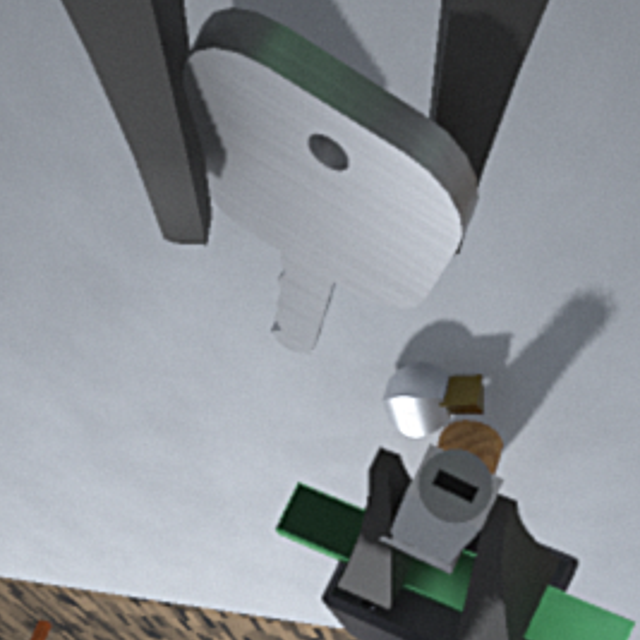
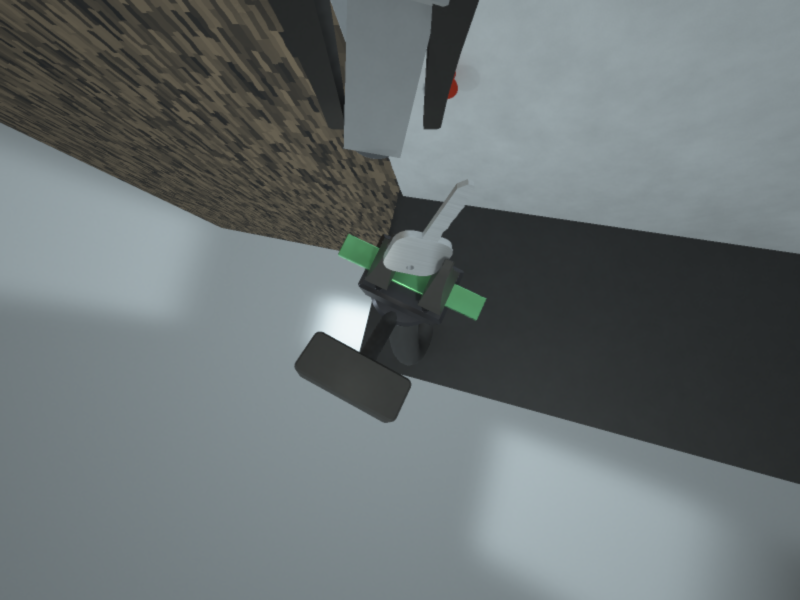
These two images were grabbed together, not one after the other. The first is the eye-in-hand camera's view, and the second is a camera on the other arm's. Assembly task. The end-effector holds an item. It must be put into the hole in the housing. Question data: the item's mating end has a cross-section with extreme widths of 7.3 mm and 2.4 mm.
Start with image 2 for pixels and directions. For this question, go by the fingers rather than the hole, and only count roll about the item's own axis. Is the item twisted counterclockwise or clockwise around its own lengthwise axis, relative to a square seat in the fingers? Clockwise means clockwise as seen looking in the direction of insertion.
clockwise
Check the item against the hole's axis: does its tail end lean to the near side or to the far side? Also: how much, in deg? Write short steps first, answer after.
Leading end at [471, 182]
50 mm back along its center line: [412, 261]
If it were straight, that would be at [429, 256]
The difference has a component of 11.5 px to the near side
At about 1.79 px/mm, that's 11.5 / 1.79 = 6.4 mm
Its tail end leans asin(6.4 / 50) = 7° that way, so its leading end points to the far side
Answer: near side, 7°
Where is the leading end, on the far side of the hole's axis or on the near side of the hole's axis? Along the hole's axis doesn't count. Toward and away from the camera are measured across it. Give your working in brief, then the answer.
Image 2: leading end at [471, 182], hole at [373, 139]
Image 1: leading end at [292, 342], hole at [455, 486]
Let g be the gap along the axis, d the offset away from image 2's camera, and s the offset to the right in image 2
s ≈ 31.3 mm
In image 2 it looks 6.5 mm out along the axis: 0.76 g - 0.63 d + 0.15 s = 6.5
In image 1 it looks 5.3 mm out along the axis: 0.33 g + 0.87 d - 0.35 s = 5.3
Solving: g = 13.6 mm, d = 13.5 mm
Answer: far side
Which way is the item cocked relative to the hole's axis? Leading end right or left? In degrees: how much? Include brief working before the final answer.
Leading end at [471, 182]
50 mm back along its center line: [412, 261]
If it were straight, that would be at [429, 256]
The difference has a component of 14.5 px left
At about 2.09 px/mm, that's 14.5 / 2.09 = 6.9 mm
Its tail end leans asin(6.9 / 50) = 8° that way, so its leading end points right
Answer: right, 8°
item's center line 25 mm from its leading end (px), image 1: [306, 274]
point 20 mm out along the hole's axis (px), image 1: [480, 446]
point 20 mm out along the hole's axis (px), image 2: [366, 191]
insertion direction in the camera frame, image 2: [0.19, -0.36, -0.91]
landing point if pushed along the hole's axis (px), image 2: [490, 148]
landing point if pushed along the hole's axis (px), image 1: [295, 380]
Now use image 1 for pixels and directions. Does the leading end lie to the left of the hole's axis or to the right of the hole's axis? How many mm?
left, 31.5 mm
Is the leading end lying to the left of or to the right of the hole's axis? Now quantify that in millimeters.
left, 31.5 mm
